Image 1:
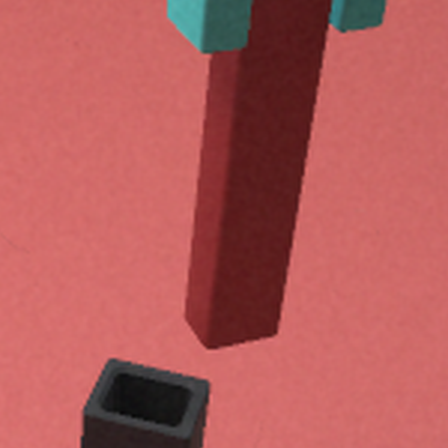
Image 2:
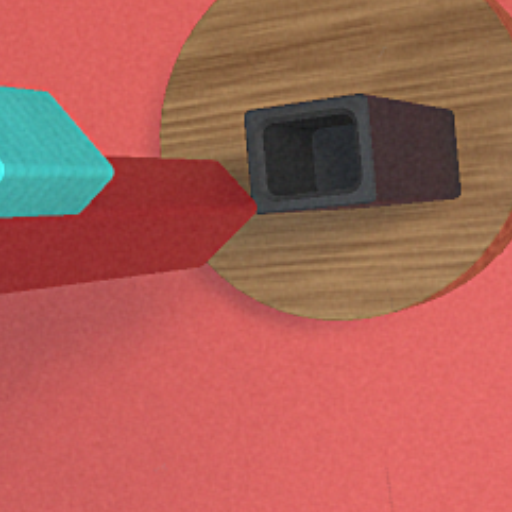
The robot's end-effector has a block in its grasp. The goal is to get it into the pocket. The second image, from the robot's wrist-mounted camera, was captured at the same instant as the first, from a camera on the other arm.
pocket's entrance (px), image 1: (147, 395)
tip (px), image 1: (230, 327)
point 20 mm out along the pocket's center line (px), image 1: (155, 316)
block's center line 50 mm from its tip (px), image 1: (261, 93)
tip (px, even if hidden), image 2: (207, 214)
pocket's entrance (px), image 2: (307, 155)
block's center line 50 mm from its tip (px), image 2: (58, 221)
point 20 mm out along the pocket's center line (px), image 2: (263, 153)
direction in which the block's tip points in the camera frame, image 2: [0.55, -0.05, 0.83]
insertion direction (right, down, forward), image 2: [0.56, -0.05, 0.83]
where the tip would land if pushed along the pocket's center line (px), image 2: (240, 212)
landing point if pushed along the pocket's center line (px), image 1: (221, 384)
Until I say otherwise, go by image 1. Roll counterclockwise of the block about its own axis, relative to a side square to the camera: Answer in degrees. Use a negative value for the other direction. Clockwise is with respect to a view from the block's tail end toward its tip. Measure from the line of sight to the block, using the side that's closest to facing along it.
29
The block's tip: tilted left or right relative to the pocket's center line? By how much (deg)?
right, 1 degree
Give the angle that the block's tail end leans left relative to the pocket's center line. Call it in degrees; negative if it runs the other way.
1
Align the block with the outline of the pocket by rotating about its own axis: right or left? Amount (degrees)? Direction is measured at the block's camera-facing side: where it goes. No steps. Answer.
left, 38 degrees
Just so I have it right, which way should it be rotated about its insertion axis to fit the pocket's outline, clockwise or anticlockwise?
Clockwise
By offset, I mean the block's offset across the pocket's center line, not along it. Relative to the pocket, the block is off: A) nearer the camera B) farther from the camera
B
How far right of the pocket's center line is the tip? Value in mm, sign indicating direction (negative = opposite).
14.4
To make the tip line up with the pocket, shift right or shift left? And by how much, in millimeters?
left, 14.4 mm
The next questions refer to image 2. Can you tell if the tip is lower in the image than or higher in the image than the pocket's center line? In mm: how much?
lower, 9.9 mm
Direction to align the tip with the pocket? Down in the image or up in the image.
up
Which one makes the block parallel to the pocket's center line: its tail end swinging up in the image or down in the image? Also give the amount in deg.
0 degrees
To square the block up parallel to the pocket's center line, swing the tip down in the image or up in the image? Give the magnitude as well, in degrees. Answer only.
0 degrees
